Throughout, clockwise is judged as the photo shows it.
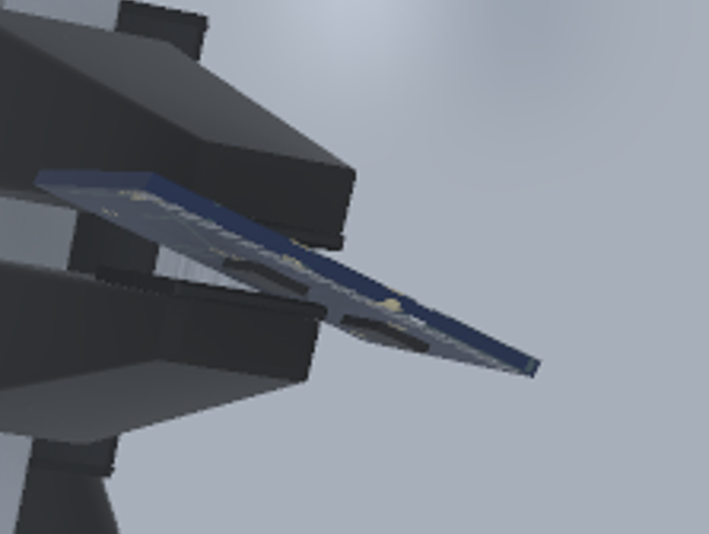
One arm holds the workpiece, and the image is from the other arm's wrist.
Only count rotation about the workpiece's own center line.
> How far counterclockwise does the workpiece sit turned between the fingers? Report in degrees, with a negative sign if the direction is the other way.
-14.0
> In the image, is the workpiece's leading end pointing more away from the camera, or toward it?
toward
